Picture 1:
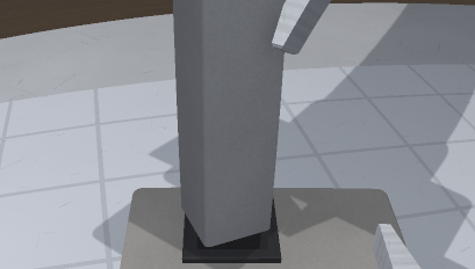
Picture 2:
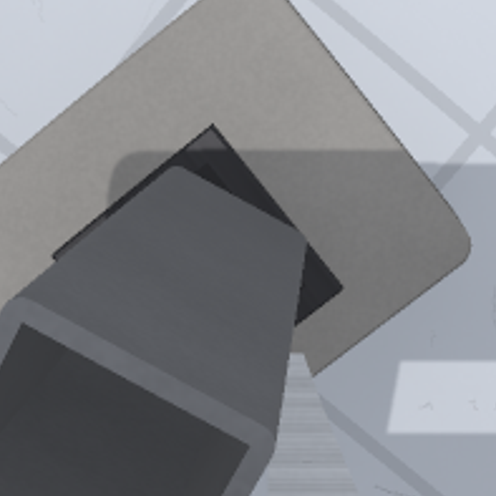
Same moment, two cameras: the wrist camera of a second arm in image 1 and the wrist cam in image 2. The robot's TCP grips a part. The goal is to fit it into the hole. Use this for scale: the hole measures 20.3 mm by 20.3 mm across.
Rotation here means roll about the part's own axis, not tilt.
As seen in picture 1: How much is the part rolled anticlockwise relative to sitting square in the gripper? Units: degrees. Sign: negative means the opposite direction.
-29

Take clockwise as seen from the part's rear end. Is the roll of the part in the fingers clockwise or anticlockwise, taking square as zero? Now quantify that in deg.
clockwise, 29 degrees
